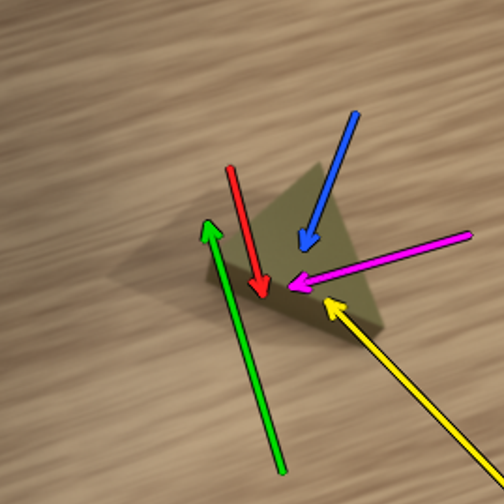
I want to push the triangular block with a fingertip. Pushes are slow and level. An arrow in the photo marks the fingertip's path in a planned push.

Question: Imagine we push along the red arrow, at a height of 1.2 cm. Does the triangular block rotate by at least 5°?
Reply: Yes
